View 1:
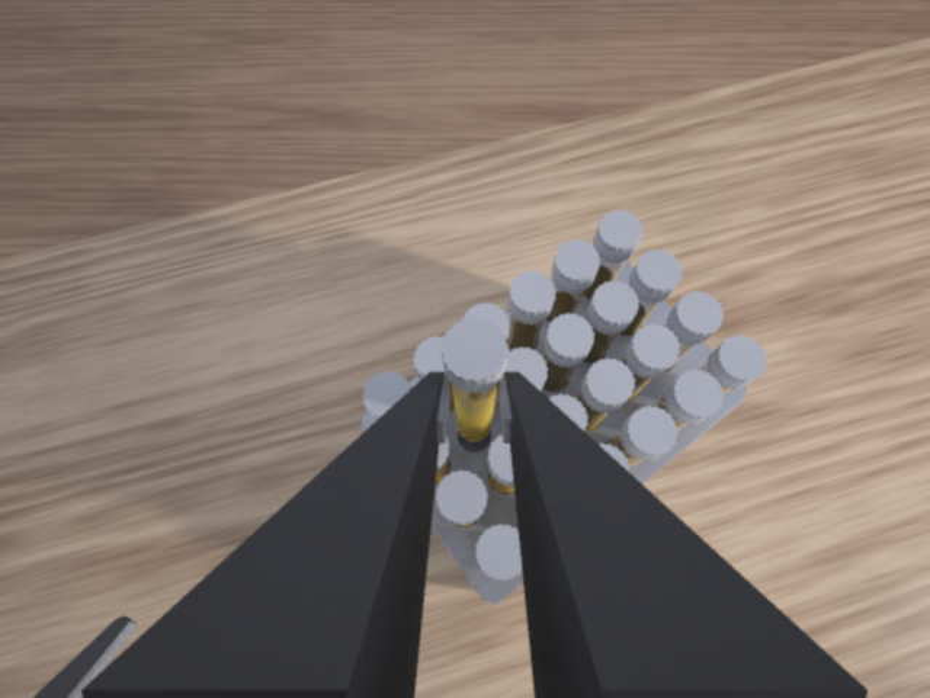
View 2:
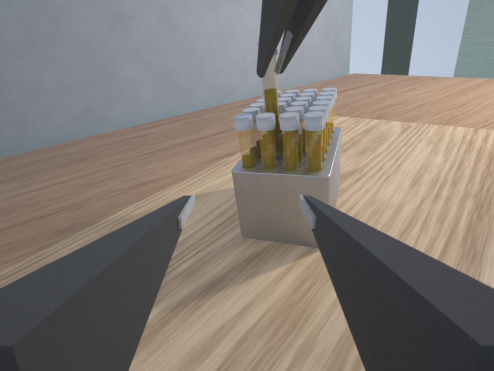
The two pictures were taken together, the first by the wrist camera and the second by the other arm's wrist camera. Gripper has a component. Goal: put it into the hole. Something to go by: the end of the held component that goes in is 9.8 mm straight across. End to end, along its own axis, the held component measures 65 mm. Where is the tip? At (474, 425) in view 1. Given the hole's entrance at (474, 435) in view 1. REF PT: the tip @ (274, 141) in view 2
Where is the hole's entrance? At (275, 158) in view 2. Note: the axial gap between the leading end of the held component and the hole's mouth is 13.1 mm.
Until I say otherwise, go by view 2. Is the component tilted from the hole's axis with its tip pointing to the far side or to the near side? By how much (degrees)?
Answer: 0.0°
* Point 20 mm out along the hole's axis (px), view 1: (474, 420)
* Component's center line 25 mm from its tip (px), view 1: (474, 403)
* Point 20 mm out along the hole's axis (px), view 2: (273, 132)
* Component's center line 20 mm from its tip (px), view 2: (272, 113)
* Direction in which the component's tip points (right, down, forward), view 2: [0.11, 0.88, 0.46]
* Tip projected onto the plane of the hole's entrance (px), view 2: (275, 158)
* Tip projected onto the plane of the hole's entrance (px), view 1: (474, 434)
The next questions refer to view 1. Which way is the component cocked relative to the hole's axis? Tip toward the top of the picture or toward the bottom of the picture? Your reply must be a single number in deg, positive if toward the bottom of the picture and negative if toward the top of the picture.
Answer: 0.0
